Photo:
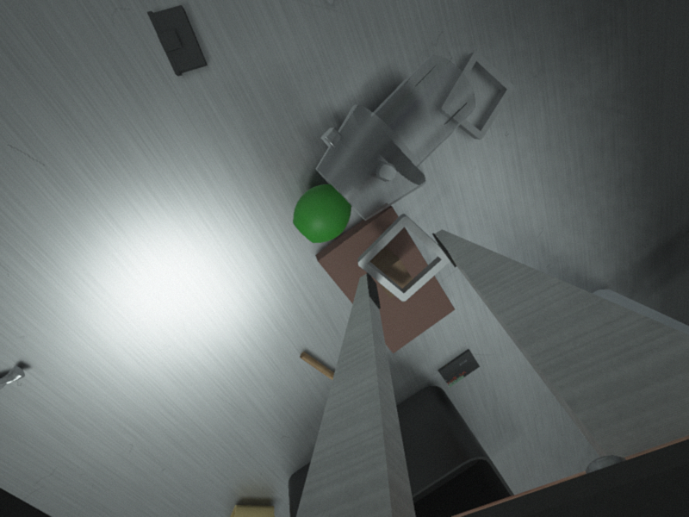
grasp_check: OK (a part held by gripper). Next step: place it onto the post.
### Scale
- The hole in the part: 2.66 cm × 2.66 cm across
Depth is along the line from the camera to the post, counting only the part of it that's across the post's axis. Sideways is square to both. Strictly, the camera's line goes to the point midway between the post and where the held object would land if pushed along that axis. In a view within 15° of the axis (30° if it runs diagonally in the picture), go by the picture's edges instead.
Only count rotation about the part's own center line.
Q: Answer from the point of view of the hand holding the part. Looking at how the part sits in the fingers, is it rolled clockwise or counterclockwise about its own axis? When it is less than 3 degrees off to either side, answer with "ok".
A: counterclockwise
